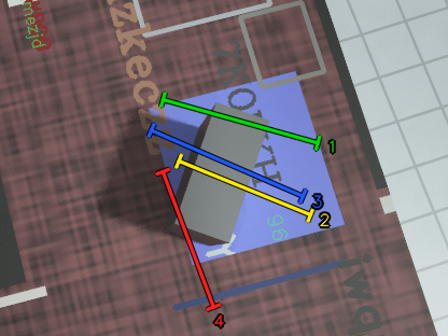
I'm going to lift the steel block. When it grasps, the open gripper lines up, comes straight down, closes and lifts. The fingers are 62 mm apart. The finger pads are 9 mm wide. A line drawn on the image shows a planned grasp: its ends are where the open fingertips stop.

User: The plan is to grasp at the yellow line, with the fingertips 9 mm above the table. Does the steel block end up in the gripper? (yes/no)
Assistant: yes
